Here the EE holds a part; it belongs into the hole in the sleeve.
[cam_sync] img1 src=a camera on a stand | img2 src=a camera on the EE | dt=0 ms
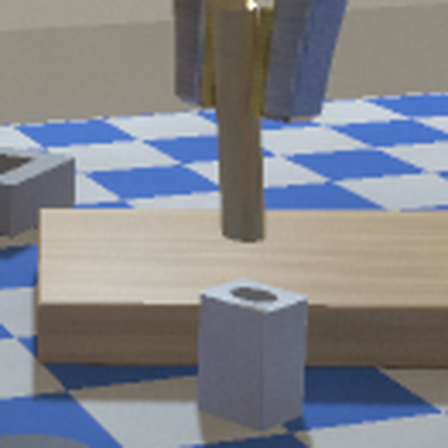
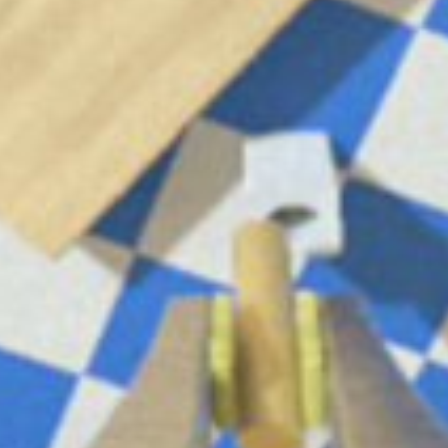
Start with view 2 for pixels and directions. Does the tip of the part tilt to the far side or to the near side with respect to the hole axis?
Near side
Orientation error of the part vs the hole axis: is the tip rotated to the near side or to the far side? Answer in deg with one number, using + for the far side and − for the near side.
-6.9
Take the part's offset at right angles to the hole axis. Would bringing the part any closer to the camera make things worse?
Yes
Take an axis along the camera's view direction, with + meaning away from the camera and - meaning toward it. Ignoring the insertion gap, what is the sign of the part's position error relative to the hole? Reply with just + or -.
-
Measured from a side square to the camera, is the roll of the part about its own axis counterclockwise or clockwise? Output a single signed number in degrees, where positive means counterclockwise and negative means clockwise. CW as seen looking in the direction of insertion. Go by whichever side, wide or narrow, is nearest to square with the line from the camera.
-0.3
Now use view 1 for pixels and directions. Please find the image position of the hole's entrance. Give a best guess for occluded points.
[254, 295]
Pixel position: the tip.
[243, 234]
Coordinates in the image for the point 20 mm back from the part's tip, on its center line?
[238, 125]
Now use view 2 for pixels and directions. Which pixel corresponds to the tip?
[261, 235]
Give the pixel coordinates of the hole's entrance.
[292, 222]
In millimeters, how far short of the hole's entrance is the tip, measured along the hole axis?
9.1 mm
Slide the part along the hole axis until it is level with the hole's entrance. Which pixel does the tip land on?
[259, 207]
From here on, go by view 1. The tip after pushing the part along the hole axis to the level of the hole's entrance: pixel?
[241, 284]
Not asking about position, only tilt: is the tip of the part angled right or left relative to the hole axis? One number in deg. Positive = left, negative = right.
-4.2
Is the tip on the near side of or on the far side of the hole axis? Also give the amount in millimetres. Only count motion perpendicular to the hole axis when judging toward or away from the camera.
Far side, 5.5 mm
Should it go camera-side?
Yes.
